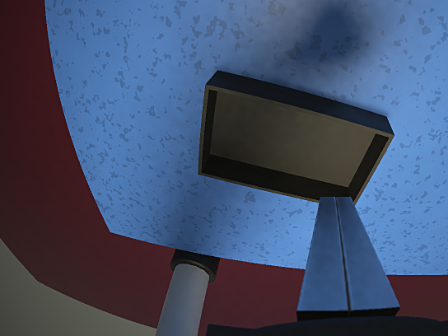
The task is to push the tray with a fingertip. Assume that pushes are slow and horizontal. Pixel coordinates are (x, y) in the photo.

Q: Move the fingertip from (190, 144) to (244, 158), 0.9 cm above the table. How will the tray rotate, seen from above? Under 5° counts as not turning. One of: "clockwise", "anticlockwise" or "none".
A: anticlockwise
